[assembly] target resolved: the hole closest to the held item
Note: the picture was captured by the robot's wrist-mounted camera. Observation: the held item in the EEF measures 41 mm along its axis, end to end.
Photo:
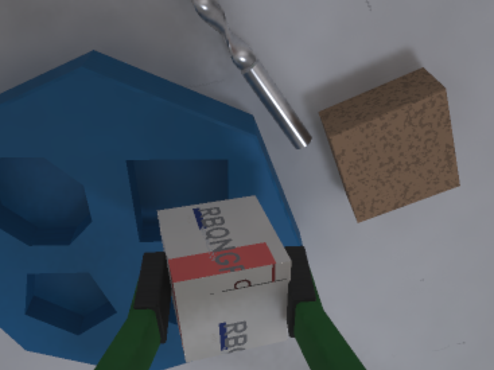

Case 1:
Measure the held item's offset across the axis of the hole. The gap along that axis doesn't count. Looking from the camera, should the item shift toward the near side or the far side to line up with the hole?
Near side
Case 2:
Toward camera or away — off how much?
2.7 mm away from the camera.
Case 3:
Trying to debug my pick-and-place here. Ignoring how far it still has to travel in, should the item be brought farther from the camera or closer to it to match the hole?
Closer
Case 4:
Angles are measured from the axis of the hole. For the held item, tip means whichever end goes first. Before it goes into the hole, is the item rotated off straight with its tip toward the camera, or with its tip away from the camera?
It's rotated with its tip away from the camera.
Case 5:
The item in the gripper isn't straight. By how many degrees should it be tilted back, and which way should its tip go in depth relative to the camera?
2°, tip toward the camera
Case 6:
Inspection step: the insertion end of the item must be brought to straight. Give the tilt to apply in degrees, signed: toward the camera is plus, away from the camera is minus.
2°
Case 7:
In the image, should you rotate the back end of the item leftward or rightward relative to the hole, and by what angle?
Leftward, 12°
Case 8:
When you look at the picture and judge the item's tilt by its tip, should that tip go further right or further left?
The tip should go further right.
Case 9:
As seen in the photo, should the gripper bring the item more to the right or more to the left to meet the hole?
It should bring it more to the left.
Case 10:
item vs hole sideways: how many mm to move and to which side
13.1 mm, left
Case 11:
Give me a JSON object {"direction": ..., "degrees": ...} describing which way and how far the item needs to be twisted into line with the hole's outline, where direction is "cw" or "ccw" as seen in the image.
{"direction": "cw", "degrees": 2}
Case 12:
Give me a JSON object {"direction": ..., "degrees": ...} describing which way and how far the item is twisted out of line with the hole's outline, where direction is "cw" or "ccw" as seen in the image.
{"direction": "ccw", "degrees": 2}
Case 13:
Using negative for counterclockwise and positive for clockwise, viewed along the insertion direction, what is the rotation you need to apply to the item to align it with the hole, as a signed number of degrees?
+2°
